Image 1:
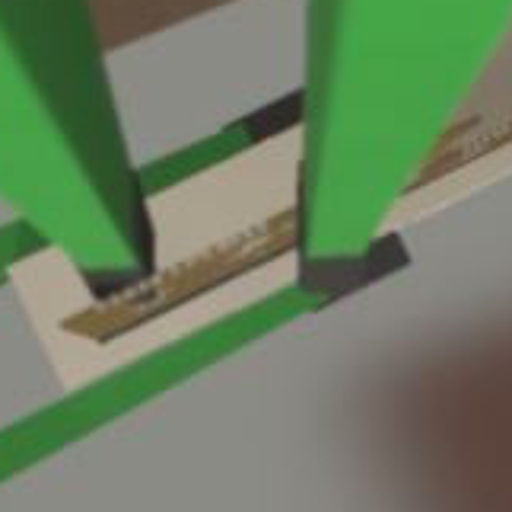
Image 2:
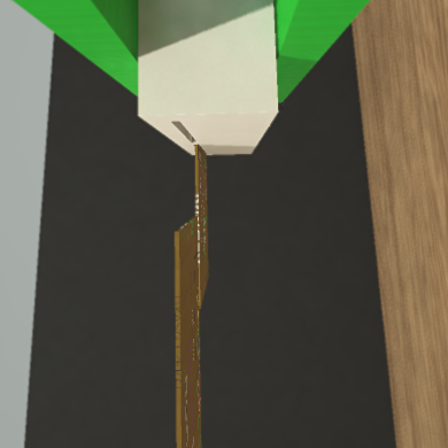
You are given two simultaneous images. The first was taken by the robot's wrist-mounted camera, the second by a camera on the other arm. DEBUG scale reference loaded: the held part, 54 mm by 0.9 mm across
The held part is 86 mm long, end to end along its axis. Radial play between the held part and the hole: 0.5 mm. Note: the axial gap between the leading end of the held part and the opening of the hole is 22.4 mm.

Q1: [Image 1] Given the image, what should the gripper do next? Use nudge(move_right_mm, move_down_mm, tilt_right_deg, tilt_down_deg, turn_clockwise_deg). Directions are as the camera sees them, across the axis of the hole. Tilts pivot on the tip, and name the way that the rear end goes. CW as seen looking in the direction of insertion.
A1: nudge(0.1, 0.0, 0, 0, 0)

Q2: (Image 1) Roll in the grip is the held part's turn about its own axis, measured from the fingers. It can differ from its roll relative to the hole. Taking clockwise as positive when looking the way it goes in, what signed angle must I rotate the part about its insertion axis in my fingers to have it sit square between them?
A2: 23°

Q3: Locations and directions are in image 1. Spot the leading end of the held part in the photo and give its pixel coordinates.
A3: (232, 270)

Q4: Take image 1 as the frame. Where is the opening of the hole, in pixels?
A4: (226, 278)

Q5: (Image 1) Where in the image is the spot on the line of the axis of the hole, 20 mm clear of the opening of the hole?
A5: (232, 271)

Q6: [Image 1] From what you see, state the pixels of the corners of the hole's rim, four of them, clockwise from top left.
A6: (98, 336), (348, 212), (352, 221), (102, 345)

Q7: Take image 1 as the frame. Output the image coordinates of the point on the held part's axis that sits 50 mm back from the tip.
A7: (251, 246)

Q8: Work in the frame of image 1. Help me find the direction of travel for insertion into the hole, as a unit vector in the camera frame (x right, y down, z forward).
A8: [-0.05, 0.06, 1.00]

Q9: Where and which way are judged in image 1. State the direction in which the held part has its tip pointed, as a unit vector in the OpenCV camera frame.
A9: [-0.04, 0.06, 1.00]

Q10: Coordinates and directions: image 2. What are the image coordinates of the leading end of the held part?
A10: (188, 221)

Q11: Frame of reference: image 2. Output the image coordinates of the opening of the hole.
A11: (187, 134)

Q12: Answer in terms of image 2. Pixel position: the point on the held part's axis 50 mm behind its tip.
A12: (191, 437)

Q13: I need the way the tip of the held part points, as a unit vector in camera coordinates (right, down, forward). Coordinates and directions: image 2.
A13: [-0.02, -0.99, 0.17]

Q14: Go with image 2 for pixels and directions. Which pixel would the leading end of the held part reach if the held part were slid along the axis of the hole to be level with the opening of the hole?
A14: (187, 134)

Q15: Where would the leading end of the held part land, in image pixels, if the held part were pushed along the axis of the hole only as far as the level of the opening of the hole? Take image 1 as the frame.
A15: (225, 278)

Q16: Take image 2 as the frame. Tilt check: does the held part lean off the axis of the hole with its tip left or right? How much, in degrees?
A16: 0°

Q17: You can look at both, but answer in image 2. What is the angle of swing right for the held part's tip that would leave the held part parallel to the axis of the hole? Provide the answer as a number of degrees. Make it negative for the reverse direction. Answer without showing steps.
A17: 0
